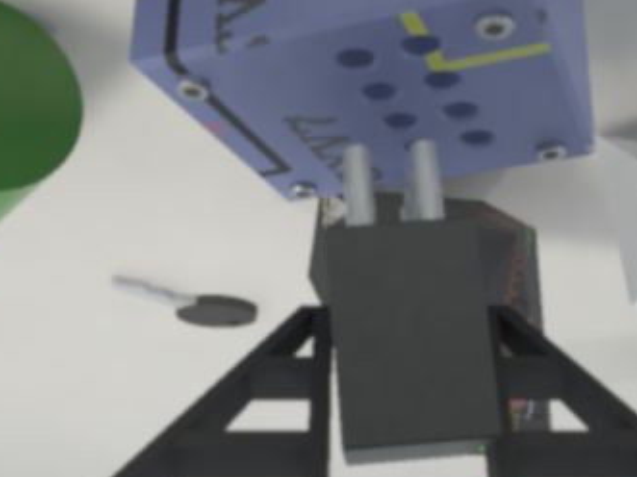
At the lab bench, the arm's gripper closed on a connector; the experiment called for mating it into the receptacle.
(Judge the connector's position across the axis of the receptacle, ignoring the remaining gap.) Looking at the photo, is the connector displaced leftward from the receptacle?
Yes
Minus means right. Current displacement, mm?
4 mm
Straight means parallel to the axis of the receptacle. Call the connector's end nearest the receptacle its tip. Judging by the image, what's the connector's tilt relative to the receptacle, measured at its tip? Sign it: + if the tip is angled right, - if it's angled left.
-5°
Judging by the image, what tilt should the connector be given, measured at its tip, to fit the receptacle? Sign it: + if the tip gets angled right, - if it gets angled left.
5°
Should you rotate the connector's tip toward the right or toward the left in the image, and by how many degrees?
Toward the right, 5°
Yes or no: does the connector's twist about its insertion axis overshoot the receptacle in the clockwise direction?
Yes
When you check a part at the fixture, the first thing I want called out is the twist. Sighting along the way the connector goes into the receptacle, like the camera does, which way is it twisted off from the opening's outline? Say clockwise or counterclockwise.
clockwise
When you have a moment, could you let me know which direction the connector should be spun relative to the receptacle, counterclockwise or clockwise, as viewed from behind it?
Counterclockwise
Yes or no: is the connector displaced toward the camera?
No
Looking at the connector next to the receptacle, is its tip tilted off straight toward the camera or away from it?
Its tip is tilted off toward the camera.
